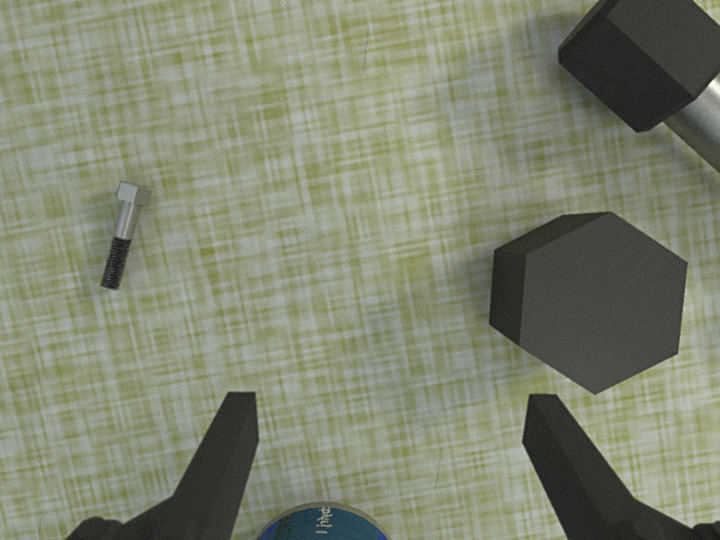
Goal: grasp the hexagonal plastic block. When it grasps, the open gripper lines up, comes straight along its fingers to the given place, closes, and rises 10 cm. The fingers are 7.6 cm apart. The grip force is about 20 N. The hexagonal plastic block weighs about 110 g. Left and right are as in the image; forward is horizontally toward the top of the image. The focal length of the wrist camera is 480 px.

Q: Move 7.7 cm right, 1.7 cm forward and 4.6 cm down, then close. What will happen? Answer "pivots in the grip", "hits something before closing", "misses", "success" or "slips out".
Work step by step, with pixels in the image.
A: Open fingertips: [487, 325] and [688, 326]
Their height above the table: 3.7 cm
Way in: clear.
The fingers overlap it by 0.7 cm from their tips.
Width at the pads: 5.9 cm
Once gripped, the pads press on it head-on.
Weight: about 110 g
Center of mass: [577, 296]
The pads can hold that.
Answer: success

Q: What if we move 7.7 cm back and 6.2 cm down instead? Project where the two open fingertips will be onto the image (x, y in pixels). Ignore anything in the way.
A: [291, 535] and [469, 536]
